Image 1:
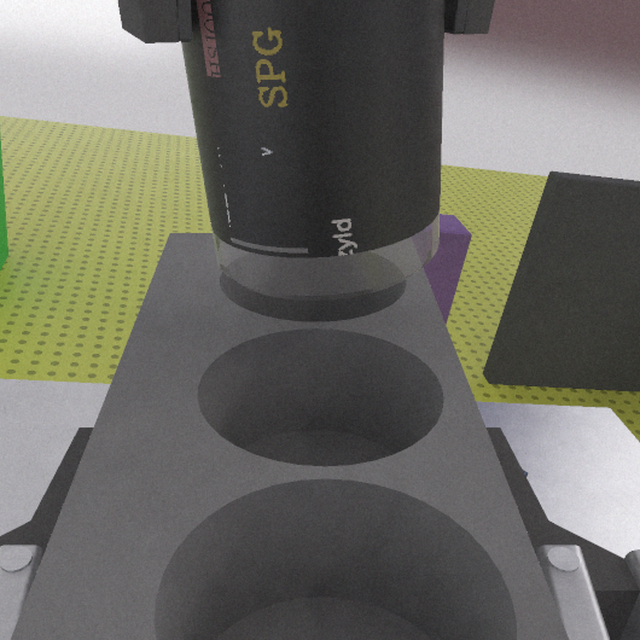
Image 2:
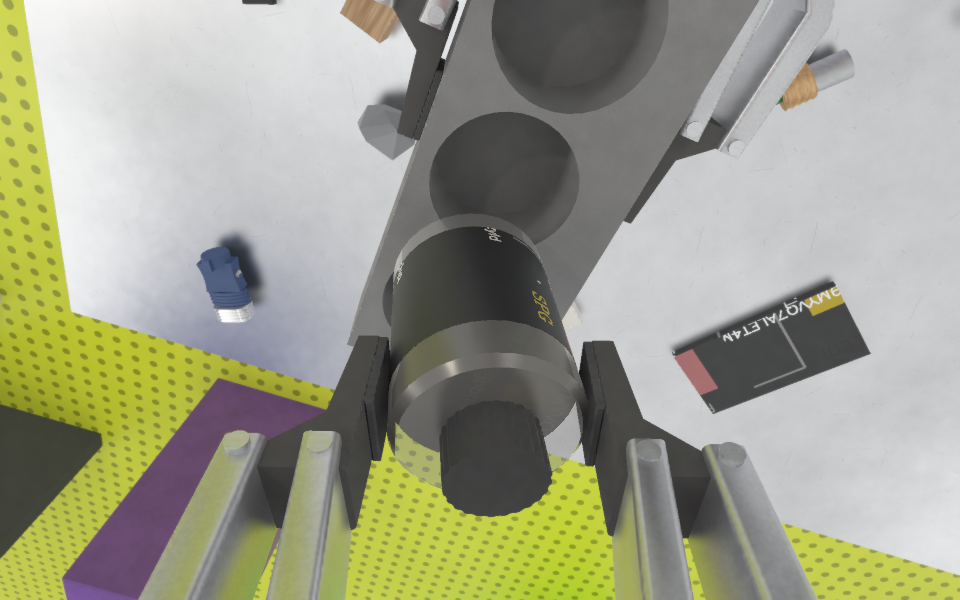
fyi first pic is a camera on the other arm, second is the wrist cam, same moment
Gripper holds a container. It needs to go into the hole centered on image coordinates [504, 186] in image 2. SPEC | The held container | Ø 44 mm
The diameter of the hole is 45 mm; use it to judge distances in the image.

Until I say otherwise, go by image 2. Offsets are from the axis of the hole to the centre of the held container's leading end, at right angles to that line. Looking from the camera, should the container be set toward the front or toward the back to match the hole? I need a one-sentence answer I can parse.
It should be set toward the front.
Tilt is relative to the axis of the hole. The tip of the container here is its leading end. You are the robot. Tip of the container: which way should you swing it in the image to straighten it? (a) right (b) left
a
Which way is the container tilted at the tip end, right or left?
Left
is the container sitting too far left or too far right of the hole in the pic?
too far left
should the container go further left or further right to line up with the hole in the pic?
further right
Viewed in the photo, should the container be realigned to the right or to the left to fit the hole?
Right
